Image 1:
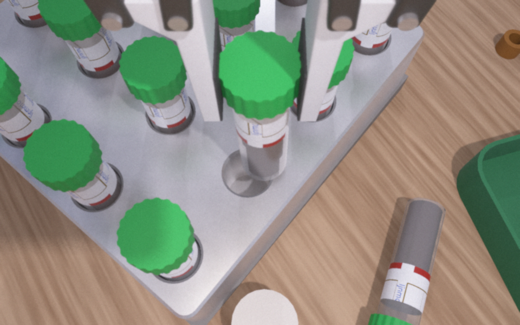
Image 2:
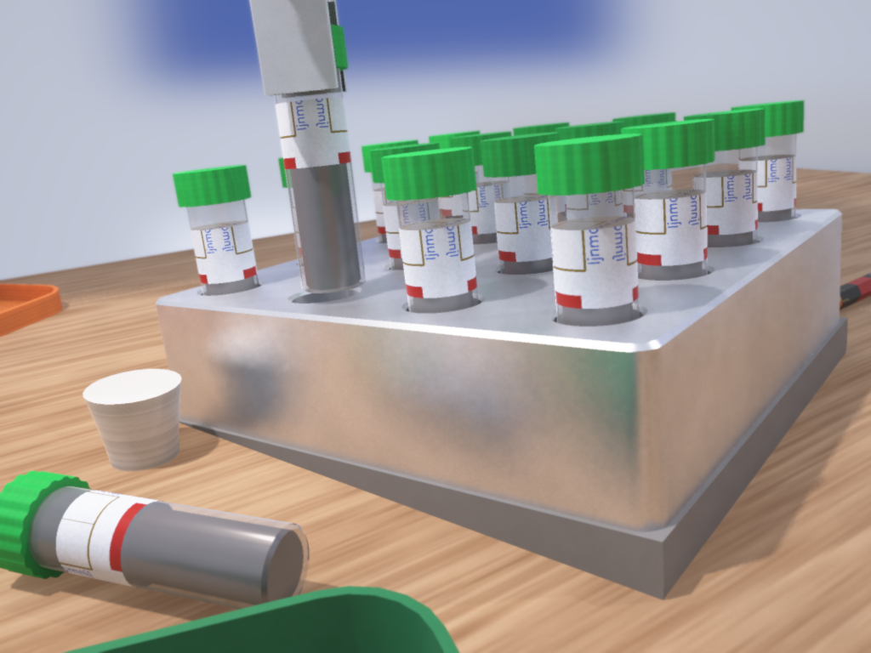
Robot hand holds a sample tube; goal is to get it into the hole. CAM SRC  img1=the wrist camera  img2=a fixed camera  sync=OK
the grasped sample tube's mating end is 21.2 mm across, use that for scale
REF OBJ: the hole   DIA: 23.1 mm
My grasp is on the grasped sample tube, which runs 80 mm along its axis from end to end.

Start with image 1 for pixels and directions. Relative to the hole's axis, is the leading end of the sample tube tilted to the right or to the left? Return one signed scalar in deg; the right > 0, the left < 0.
1

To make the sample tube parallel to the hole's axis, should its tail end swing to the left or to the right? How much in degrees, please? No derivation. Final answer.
1° right

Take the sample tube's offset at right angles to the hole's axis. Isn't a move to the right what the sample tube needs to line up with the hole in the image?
No

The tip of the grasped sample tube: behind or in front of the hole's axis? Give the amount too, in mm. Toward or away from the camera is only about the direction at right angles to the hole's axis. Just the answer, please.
4.4 mm behind

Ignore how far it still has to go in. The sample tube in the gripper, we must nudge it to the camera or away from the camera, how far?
To the camera, 4.4 mm.

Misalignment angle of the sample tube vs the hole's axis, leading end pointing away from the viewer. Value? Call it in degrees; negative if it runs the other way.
0
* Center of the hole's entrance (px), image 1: (247, 172)
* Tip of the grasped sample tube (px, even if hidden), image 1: (264, 160)
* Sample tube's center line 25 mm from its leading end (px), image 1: (263, 138)
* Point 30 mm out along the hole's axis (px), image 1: (246, 147)
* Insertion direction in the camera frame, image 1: [0.00, 0.36, 0.93]
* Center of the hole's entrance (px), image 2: (324, 294)
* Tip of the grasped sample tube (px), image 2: (334, 287)
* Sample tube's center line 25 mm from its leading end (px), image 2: (324, 211)
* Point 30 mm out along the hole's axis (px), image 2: (311, 206)
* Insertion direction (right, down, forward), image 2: [0.11, 0.96, 0.26]
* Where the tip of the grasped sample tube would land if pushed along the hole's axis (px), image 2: (336, 297)
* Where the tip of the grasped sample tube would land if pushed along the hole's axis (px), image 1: (263, 163)

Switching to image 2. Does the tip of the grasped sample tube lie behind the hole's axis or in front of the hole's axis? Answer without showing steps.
In front

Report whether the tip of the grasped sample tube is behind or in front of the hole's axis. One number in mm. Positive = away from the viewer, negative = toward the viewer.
-8.3
